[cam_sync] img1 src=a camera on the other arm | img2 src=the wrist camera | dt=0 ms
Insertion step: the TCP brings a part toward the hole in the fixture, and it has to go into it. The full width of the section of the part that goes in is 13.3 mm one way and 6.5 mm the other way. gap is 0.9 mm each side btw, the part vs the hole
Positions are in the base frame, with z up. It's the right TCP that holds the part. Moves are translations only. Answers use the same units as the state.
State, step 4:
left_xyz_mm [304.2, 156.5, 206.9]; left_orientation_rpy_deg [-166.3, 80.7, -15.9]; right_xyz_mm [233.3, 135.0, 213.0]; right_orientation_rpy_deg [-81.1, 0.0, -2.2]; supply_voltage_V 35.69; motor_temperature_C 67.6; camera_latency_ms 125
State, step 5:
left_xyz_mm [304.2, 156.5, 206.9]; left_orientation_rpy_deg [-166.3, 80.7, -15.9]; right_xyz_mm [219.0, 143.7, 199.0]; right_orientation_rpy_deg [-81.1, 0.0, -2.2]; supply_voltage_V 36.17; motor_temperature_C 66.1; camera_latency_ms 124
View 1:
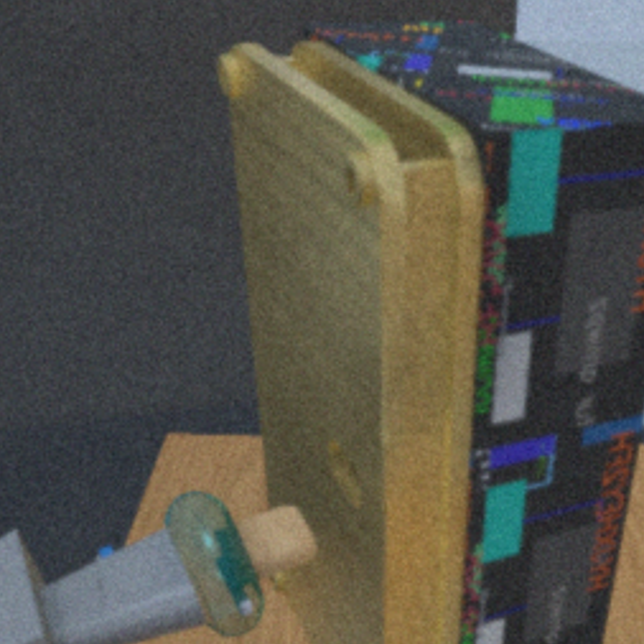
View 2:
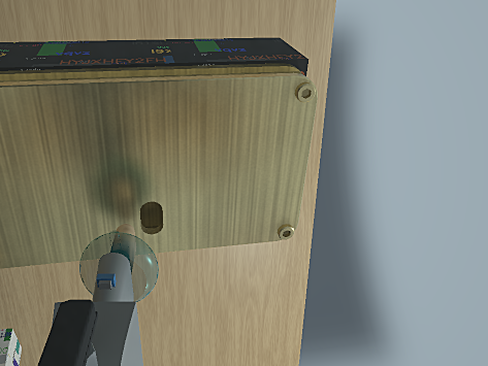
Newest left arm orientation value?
[-166.3, 80.7, -15.9]

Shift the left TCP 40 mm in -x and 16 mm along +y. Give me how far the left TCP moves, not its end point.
[-40.0, 16.0, 0.0]

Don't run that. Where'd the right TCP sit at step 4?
[233.3, 135.0, 213.0]

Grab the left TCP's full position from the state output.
[304.2, 156.5, 206.9]
